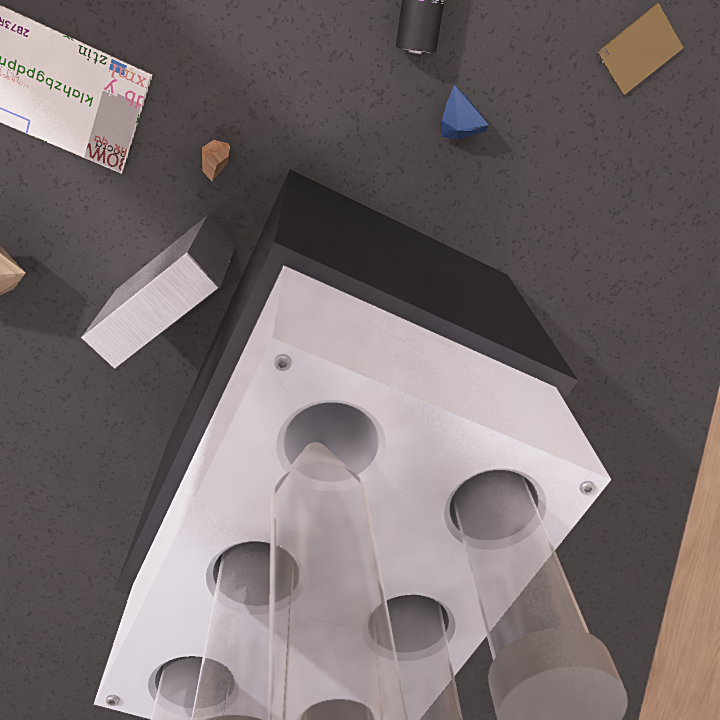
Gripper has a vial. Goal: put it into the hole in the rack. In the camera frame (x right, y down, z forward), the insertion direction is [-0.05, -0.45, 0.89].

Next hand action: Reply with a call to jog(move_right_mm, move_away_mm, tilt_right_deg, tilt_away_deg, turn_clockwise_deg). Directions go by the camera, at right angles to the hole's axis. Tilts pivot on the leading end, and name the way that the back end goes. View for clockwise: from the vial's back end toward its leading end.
jog(4.7, 3.9, -4, 0, 0)

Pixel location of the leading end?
x=315, y=451

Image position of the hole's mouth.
x=331, y=447

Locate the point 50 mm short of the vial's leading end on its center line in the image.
x=326, y=583

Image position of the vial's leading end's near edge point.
x=315, y=442

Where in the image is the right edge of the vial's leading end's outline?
x=325, y=450

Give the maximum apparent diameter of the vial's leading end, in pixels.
22 px

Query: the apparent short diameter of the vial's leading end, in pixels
18 px

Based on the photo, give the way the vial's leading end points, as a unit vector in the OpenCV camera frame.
[-0.11, -0.46, 0.88]

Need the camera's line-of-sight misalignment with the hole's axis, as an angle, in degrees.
35°

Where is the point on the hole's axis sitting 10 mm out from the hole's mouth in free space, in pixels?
x=331, y=467

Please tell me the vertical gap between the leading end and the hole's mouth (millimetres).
8 mm

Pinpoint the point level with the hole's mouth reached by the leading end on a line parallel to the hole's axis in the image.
x=315, y=436

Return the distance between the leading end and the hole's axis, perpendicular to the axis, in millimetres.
6 mm
